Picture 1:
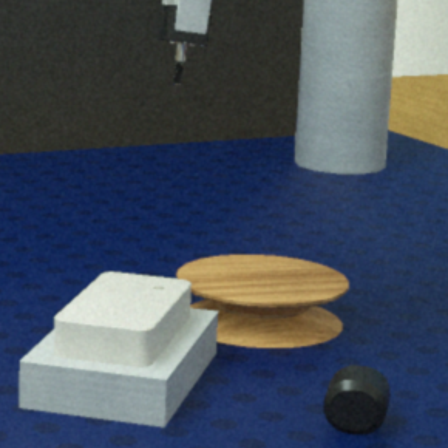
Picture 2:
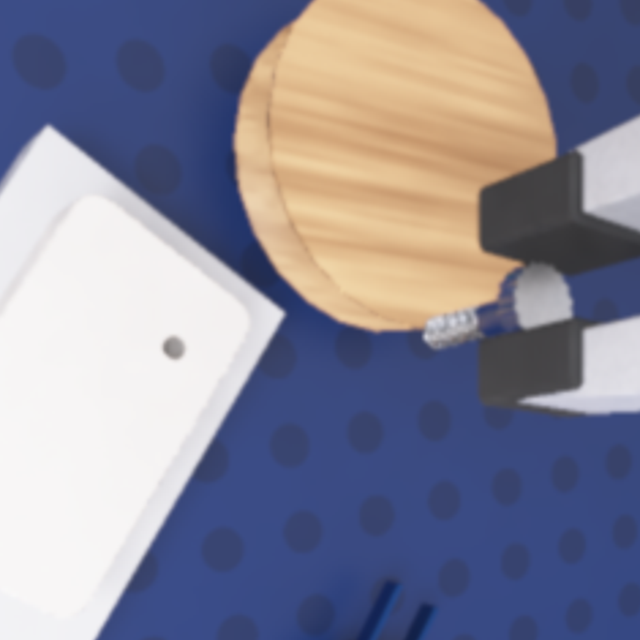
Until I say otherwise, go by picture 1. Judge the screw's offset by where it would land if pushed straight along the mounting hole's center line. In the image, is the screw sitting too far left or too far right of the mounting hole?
Right
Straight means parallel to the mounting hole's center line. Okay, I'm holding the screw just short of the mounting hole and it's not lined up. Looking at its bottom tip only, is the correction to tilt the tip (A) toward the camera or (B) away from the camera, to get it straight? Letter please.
B
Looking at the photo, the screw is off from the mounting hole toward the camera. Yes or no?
Yes
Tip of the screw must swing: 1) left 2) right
2
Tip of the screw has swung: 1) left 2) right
1
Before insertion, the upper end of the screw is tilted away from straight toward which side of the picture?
Right
